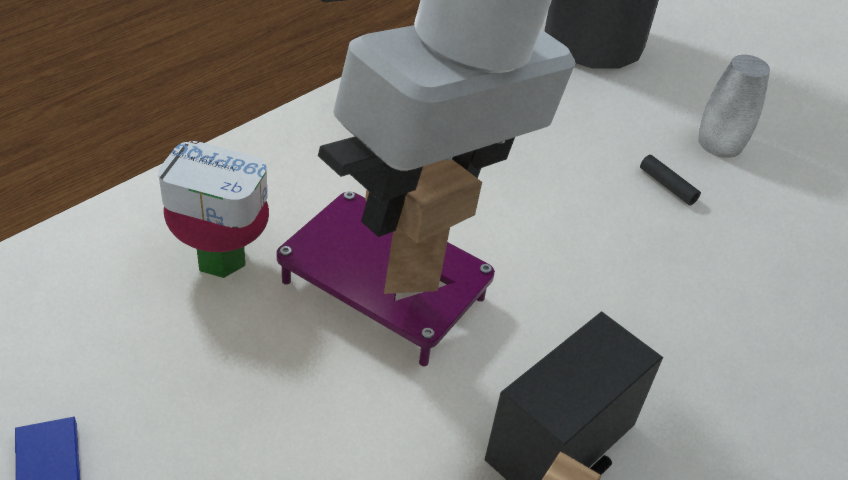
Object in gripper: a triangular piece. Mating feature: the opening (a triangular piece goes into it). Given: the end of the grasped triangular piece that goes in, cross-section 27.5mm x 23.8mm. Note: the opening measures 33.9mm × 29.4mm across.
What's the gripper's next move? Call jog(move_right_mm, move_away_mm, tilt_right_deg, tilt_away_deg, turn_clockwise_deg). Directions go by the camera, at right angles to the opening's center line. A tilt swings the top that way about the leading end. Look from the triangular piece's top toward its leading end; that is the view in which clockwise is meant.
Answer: jog(4.3, 15.8, -2, -5, -14)
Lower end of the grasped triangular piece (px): [407, 283]
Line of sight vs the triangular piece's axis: 47°
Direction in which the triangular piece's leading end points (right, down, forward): [-0.13, 0.75, 0.64]
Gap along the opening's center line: 12.4 mm
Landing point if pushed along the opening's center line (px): [405, 299]
